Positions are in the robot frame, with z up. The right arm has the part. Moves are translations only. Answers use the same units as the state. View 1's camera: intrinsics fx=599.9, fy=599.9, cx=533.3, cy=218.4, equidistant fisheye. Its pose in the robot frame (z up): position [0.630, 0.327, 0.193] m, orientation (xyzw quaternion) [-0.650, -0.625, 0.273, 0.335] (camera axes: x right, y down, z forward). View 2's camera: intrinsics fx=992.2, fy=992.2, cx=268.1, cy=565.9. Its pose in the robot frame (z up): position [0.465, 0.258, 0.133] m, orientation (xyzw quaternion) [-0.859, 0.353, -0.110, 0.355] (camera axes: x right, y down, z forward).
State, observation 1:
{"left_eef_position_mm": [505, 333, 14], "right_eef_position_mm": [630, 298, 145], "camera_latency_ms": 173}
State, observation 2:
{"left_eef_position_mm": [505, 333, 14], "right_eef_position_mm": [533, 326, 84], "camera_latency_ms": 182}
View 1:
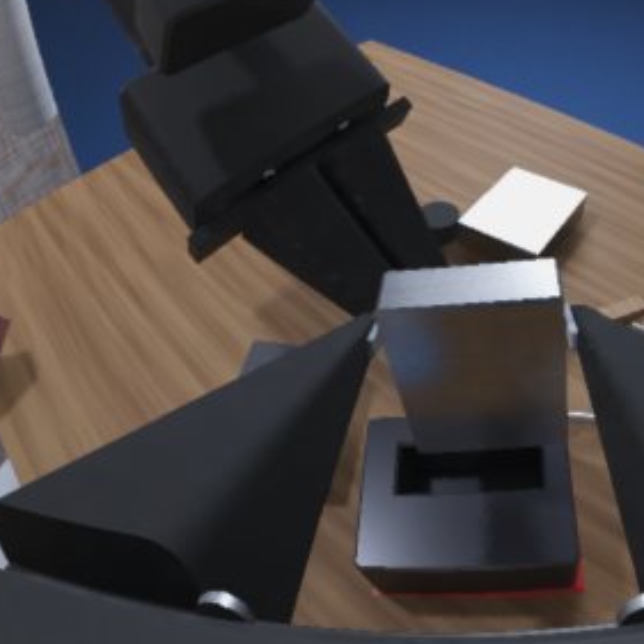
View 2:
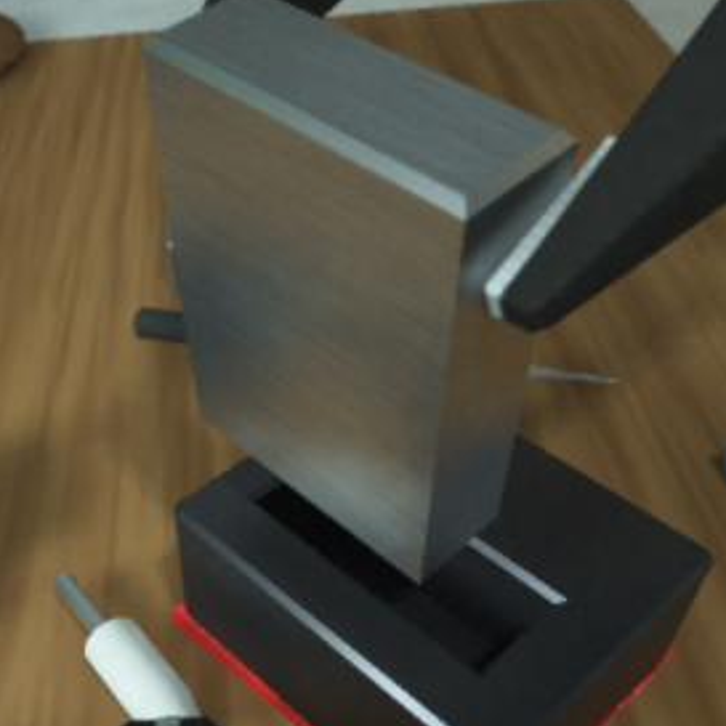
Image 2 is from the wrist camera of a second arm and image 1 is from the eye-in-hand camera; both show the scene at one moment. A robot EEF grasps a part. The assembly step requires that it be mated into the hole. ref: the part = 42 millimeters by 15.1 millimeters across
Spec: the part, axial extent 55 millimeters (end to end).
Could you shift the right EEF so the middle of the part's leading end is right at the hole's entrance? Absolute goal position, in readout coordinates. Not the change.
[538, 319, 70]
